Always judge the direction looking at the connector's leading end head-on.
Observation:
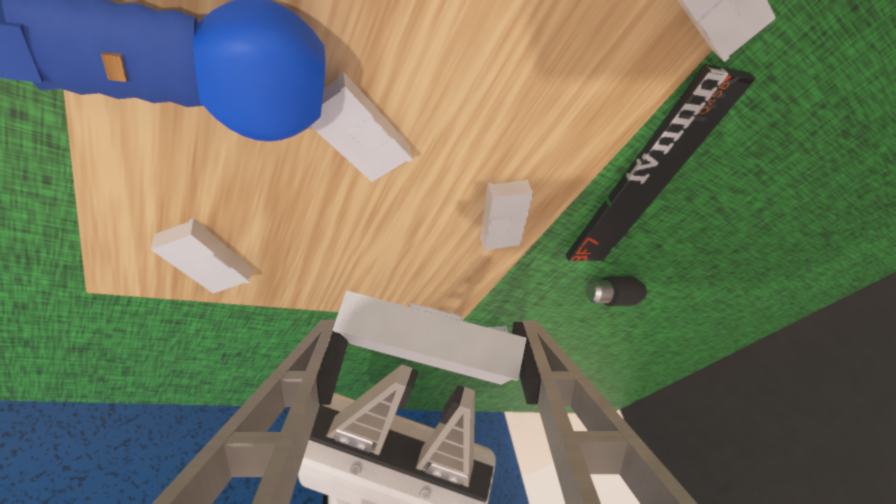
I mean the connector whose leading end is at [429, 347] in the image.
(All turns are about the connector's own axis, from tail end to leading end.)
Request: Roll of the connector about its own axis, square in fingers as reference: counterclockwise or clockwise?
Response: Counterclockwise
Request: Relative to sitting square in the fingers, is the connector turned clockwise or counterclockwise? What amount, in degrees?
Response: 15° counterclockwise
